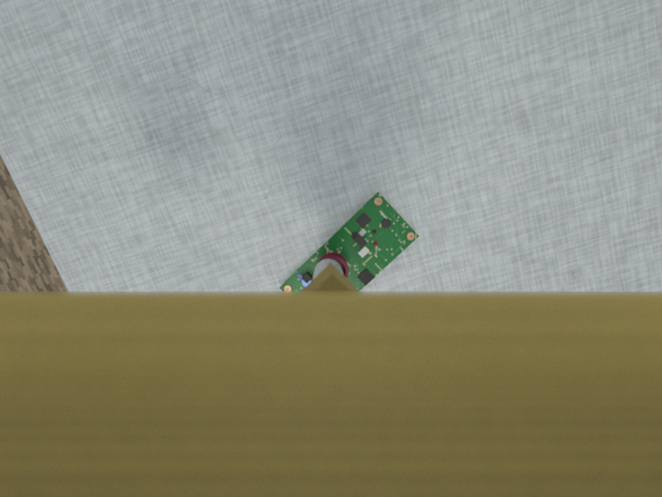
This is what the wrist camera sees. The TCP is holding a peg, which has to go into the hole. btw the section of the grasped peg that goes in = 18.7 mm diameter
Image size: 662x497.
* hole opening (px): (332, 271)
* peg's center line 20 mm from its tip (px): (328, 280)
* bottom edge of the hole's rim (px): (332, 284)
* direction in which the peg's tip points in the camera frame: [-0.03, -0.14, 0.99]
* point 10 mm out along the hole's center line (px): (332, 275)
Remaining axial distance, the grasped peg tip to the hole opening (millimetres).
Hard to tell from nearly end-on: about 18 to 37 mm. A side view would settle it.
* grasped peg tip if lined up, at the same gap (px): (332, 279)
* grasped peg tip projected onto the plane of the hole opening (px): (328, 265)
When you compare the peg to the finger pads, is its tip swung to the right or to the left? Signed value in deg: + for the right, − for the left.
-2
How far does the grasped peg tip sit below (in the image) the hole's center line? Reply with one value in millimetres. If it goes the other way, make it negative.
-5
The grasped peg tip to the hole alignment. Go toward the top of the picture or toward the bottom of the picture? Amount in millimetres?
down, 5 mm
